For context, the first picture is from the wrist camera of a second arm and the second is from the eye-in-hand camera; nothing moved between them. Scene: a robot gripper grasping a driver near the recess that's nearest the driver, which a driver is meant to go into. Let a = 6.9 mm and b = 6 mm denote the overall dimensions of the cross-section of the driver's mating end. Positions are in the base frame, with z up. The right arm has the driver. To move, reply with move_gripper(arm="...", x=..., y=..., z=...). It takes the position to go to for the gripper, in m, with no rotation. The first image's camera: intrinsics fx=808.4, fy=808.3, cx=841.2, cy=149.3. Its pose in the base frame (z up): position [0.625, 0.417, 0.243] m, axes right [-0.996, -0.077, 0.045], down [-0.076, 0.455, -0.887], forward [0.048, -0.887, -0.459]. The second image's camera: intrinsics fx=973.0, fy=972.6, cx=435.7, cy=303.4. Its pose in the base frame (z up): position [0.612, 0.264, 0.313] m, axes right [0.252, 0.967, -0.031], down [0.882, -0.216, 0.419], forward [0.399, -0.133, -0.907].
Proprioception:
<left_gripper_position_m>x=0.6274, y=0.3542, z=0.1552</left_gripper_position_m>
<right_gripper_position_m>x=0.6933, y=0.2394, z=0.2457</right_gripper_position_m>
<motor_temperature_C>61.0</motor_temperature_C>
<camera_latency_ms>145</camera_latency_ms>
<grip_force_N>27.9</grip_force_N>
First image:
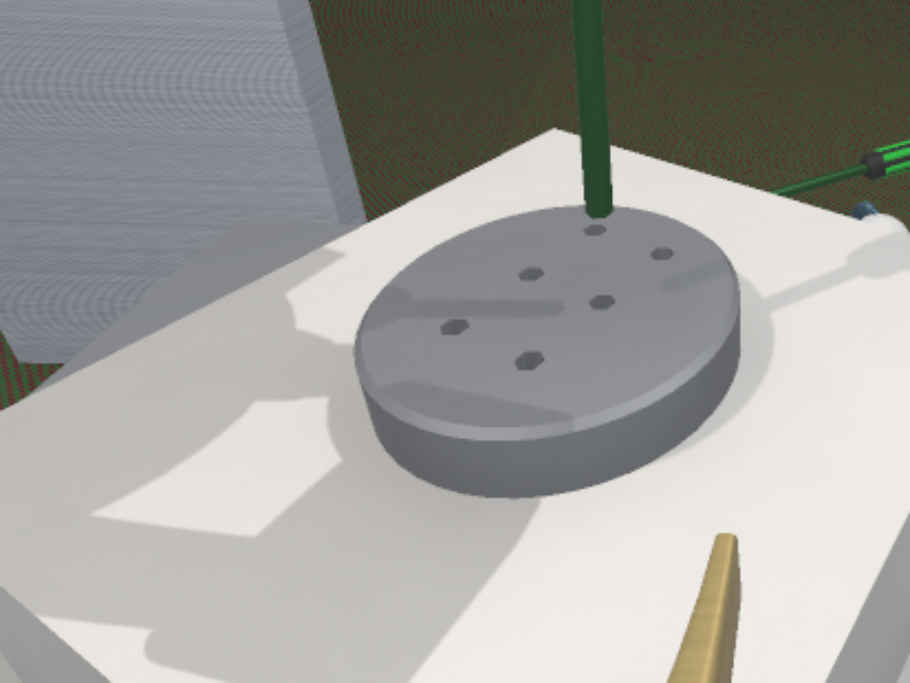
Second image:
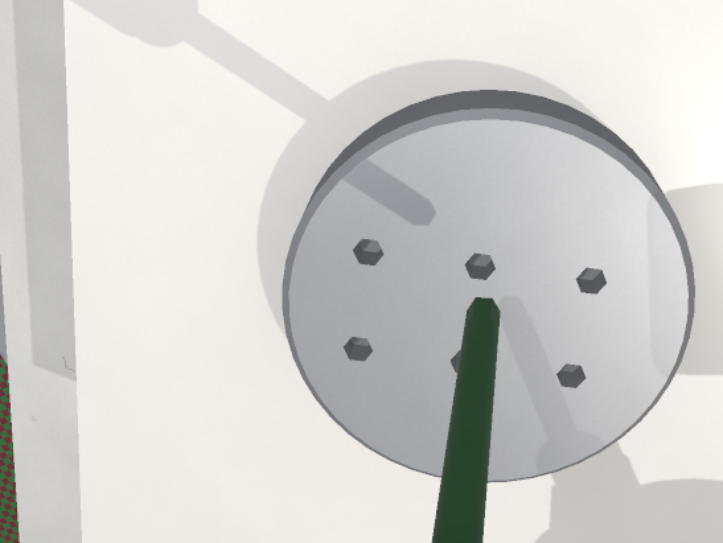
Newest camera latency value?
145 ms

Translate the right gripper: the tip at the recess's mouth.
move_gripper(arm="right", x=0.6956, y=0.2384, z=0.2166)

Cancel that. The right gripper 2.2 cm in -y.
move_gripper(arm="right", x=0.6933, y=0.2174, z=0.2457)
